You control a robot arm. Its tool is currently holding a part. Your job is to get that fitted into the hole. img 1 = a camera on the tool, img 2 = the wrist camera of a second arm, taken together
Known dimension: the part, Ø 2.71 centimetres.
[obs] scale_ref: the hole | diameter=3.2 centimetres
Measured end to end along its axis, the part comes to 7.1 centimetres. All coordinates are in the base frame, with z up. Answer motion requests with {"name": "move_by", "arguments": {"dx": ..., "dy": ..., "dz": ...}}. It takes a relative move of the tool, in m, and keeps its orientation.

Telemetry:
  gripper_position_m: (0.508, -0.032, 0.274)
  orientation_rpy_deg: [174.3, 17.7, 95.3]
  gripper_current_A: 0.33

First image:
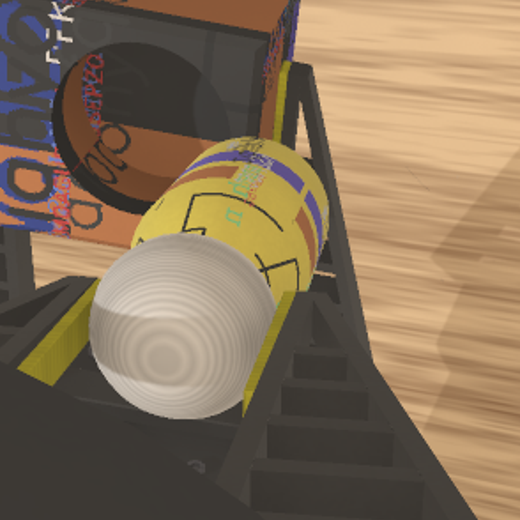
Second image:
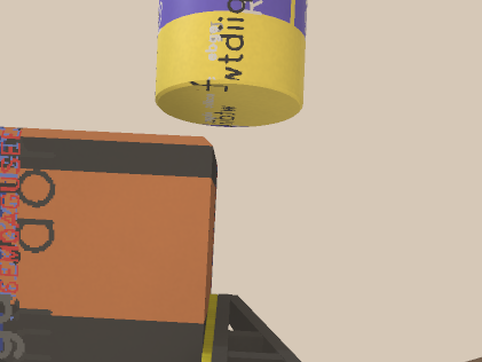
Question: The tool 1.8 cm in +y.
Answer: {"name": "move_by", "arguments": {"dx": 0.000, "dy": 0.018, "dz": 0.000}}
